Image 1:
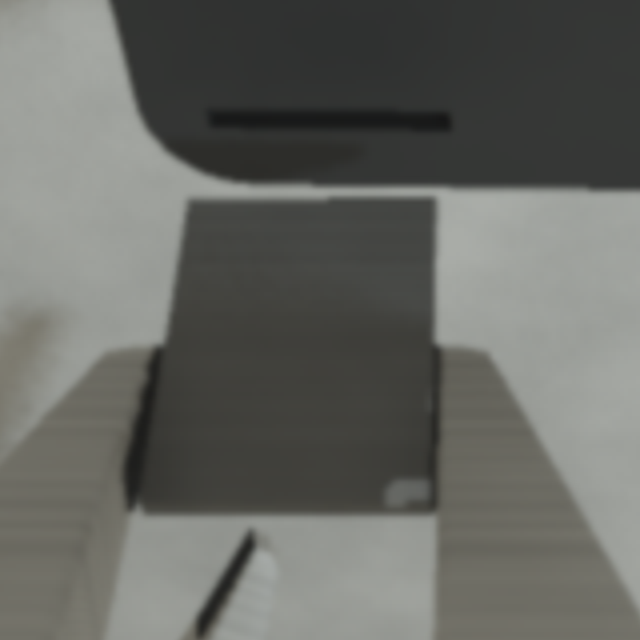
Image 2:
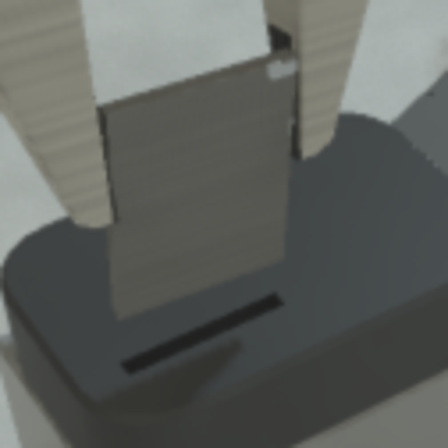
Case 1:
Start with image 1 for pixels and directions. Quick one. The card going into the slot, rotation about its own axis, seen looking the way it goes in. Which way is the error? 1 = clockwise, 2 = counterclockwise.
1

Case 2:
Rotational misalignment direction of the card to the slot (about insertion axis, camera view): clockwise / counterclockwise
clockwise

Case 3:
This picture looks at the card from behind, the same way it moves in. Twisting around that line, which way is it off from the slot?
Clockwise.

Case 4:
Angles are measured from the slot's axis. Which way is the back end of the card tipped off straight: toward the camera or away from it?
The back end is tipped away from the camera.

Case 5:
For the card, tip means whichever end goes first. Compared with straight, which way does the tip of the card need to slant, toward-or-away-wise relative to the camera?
Away from the camera

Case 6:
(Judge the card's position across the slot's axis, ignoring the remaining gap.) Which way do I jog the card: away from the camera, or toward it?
toward

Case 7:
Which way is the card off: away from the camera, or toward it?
away

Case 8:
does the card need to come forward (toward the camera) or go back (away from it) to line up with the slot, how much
forward, 1 mm

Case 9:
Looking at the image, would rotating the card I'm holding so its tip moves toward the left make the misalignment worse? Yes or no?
Yes

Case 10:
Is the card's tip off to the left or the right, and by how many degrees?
The left, 3.4°
